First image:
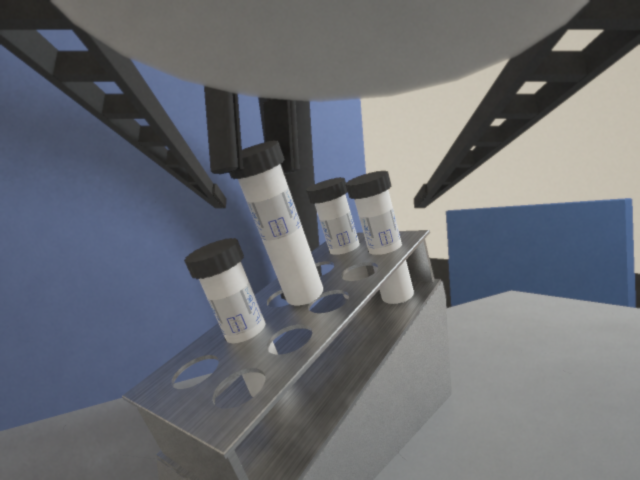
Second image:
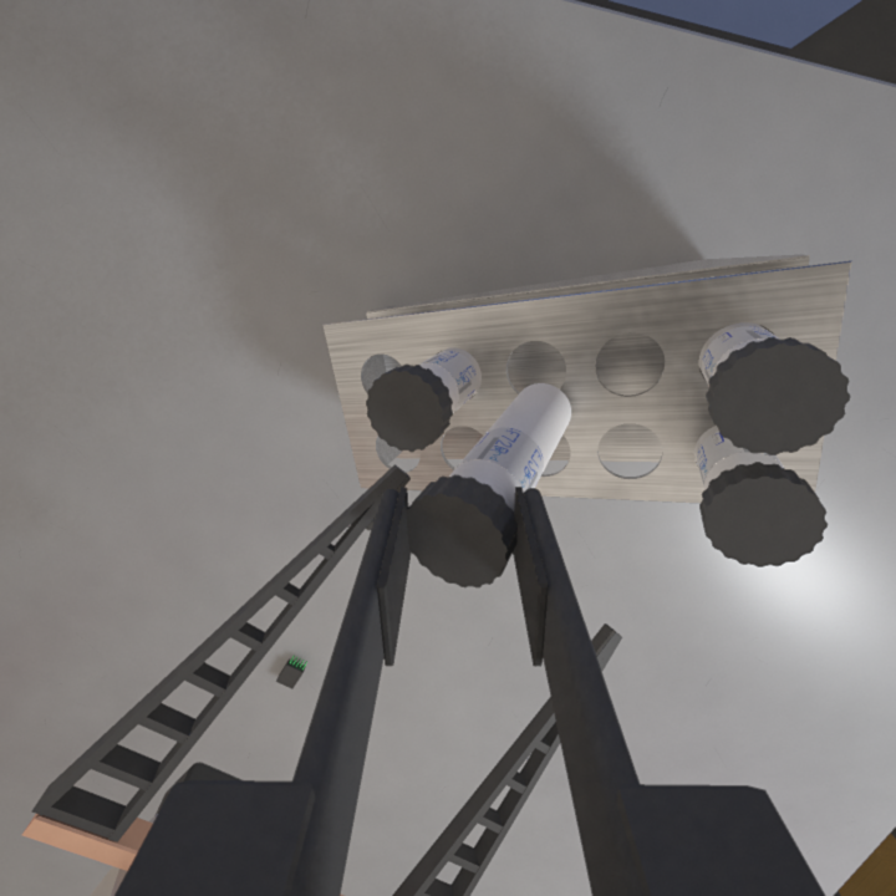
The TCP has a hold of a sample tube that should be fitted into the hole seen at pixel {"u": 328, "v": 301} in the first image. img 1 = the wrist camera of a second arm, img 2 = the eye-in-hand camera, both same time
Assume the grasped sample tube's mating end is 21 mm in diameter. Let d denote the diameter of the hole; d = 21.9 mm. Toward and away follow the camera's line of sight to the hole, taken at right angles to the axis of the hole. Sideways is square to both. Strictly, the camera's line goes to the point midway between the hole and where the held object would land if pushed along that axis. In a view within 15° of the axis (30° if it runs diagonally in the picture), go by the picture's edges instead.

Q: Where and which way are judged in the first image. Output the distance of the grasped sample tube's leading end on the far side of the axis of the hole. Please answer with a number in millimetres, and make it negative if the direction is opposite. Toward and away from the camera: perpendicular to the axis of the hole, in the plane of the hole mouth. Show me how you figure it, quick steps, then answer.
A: The first image: leading end at (305, 294), hole at (328, 301)
The second image: leading end at (543, 409), hole at (541, 451)
Let g be the gap along the axis, d the offset away from the first image's camera, and s the offset to the right in the first image
s ≈ -10.5 mm
In the first image it looks 7.3 mm out along the axis: 0.89 g + 0.46 d + 0.01 s = 7.3
In the second image it looks -14.4 mm out along the axis: 0.43 g - 0.86 d + 0.27 s = -14.4
Solving: g = 1.1 mm, d = 14.0 mm
Final answer: 14.0

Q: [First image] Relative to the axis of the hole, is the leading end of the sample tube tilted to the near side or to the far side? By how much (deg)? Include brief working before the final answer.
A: If it were straight, the sample tube would be seen about 65° from end-on
It's seen about 59° from end-on
Its rear end leans 65 - 59 = 6° to the near side, so its leading end points to the far side
Final answer: Far side, 6°

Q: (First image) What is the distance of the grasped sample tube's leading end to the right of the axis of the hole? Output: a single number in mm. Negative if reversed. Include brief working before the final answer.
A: Leading end at (305, 294), hole at (328, 301)
Gap along the axis ≈ 1.1 mm
Pushed straight in, it lands at (305, 296)
Its miss has a component of 19.9 px left
Scale that way ≈ 1.89 px/mm
Offset = 19.9 / 1.89 = 10.5 mm
Final answer: -10.5
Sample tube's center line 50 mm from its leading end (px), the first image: (274, 212)
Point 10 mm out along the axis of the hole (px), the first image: (322, 284)
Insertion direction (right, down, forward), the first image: [0.29, 0.90, 0.31]
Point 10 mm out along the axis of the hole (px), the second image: (536, 461)
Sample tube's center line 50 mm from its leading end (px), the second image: (498, 475)
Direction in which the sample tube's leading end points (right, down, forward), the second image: [0.42, -0.44, 0.79]
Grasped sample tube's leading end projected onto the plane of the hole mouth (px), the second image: (543, 408)

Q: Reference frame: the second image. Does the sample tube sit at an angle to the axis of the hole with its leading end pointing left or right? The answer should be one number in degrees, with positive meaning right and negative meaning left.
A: 2

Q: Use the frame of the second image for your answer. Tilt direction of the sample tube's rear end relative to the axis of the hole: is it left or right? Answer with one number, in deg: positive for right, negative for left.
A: -2
